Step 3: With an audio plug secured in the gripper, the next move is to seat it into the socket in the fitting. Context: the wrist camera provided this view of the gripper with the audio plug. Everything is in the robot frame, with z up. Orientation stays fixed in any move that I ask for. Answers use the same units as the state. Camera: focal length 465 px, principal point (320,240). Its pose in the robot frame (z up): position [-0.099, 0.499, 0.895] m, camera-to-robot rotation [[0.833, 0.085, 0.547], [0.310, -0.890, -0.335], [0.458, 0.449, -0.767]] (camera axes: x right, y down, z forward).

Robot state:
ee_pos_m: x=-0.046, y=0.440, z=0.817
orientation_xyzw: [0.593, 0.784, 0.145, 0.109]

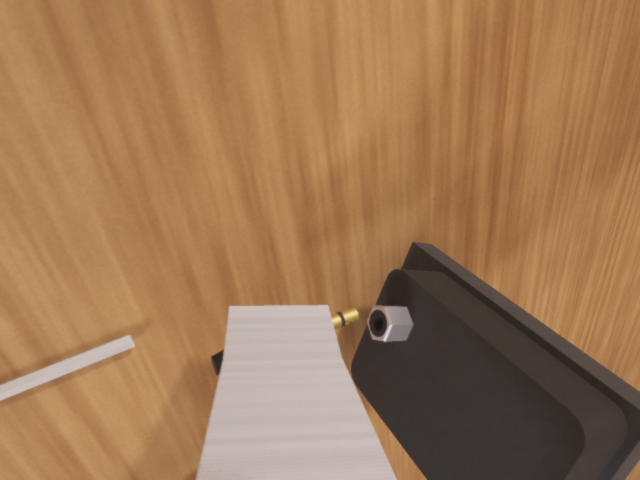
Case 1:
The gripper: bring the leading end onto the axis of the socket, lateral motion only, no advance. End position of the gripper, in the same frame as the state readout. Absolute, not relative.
x=-0.046, y=0.437, z=0.817
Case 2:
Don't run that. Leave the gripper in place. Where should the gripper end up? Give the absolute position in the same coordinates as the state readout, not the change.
x=-0.046, y=0.440, z=0.817
